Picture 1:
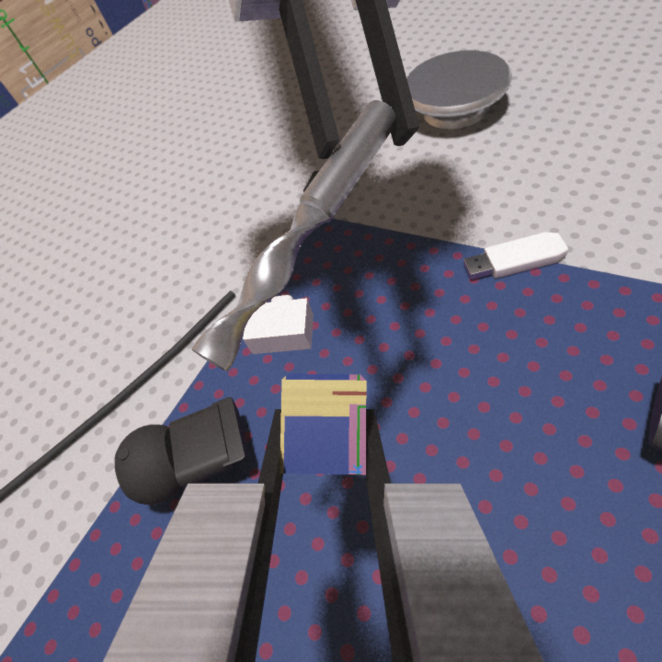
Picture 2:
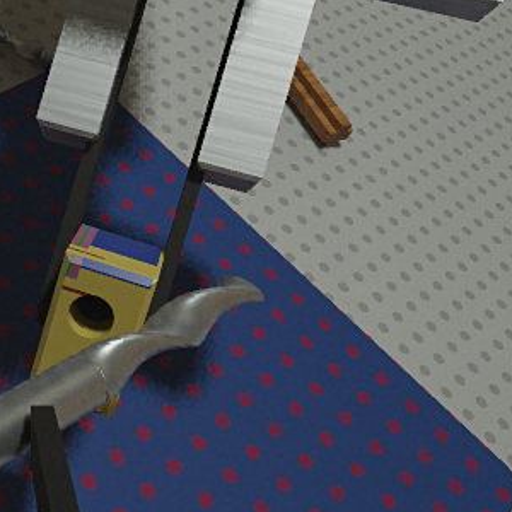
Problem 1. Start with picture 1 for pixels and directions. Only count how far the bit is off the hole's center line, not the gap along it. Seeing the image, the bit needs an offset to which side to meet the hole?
The right

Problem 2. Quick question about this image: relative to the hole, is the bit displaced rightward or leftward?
It's displaced leftward.

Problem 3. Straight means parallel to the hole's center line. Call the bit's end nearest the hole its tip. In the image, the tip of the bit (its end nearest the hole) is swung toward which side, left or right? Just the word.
left

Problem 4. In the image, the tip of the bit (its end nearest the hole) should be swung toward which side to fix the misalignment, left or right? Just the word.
right

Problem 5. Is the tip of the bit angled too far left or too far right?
Too far left

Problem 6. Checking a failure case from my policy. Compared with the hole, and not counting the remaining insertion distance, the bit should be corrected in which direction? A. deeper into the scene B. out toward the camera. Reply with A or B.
A

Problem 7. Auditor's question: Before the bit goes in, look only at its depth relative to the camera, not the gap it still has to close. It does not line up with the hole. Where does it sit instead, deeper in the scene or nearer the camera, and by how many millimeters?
Nearer the camera, 12 mm

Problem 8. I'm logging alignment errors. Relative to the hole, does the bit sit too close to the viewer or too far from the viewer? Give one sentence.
It sits too close to the viewer.

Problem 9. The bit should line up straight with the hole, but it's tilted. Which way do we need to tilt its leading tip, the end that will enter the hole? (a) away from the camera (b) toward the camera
a
